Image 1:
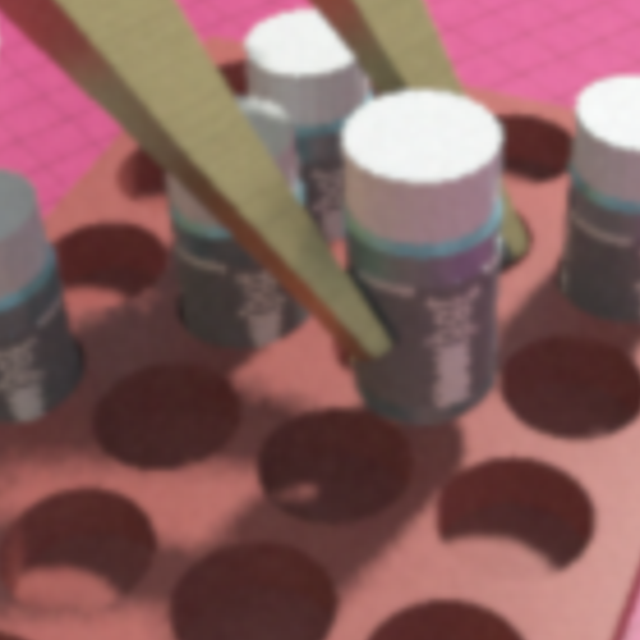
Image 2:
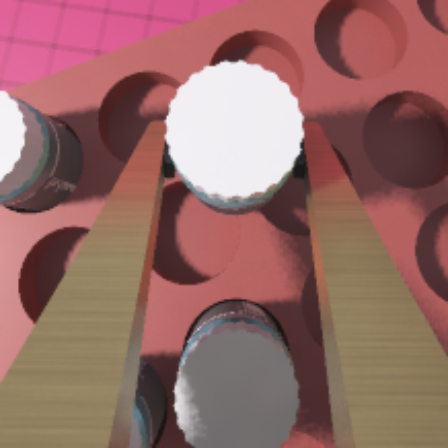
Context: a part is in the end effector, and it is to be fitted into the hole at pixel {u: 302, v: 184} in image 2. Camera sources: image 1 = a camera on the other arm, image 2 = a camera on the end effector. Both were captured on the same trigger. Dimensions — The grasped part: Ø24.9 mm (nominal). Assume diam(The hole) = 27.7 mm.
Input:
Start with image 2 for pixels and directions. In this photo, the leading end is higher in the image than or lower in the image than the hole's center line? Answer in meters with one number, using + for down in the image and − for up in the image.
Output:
-0.0035

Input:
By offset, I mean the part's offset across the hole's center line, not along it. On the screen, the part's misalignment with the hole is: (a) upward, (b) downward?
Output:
(a) upward
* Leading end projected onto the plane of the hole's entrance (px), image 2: (234, 171)
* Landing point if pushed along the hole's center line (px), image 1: (423, 416)
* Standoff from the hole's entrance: 0.0093 m
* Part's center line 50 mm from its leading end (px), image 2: (234, 130)
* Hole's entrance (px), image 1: (334, 463)
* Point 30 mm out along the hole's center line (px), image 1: (325, 340)
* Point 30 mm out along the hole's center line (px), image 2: (318, 170)
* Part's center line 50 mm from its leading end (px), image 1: (421, 150)
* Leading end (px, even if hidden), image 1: (423, 380)
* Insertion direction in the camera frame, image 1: [0.00, 0.65, 0.76]
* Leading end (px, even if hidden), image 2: (234, 166)
